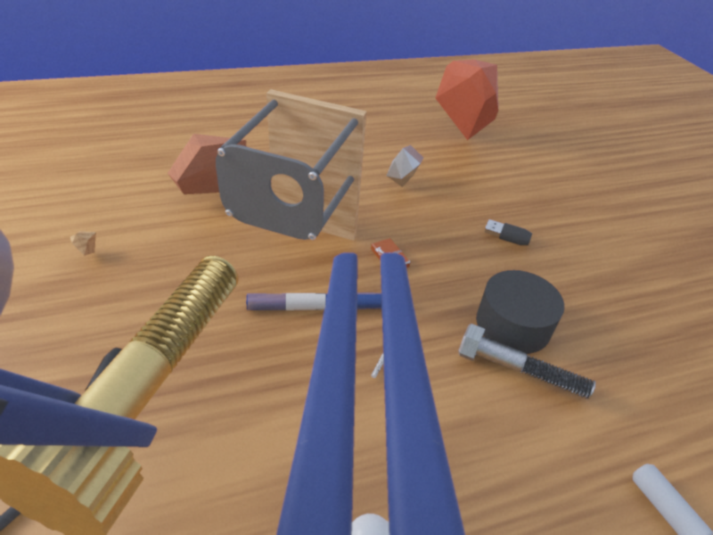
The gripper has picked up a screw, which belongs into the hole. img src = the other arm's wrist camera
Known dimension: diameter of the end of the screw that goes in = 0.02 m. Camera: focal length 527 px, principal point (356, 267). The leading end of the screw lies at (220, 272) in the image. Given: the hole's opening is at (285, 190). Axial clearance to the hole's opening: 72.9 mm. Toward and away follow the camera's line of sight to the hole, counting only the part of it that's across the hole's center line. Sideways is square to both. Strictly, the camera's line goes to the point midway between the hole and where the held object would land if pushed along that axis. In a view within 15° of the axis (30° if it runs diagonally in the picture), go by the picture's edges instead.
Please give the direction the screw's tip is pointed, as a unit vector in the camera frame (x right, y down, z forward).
[0.31, -0.60, 0.74]
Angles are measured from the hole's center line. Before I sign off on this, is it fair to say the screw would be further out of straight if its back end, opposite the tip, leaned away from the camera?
No
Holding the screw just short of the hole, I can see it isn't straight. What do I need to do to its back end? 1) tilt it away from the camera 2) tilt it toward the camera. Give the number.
1
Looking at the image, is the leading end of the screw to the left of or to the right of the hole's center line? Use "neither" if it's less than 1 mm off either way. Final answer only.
neither
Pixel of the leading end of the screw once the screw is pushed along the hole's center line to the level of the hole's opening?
(287, 188)
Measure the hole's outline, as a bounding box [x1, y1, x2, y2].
[268, 174, 302, 206]
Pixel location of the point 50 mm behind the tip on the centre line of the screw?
(156, 350)
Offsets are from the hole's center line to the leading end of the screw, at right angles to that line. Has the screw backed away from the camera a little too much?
No
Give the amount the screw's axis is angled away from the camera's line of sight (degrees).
50.6 deg
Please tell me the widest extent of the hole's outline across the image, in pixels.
38 px
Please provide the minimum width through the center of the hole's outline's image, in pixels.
27 px
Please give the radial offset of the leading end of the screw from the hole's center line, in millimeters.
2.3 mm
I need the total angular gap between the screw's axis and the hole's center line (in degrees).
3.4 deg
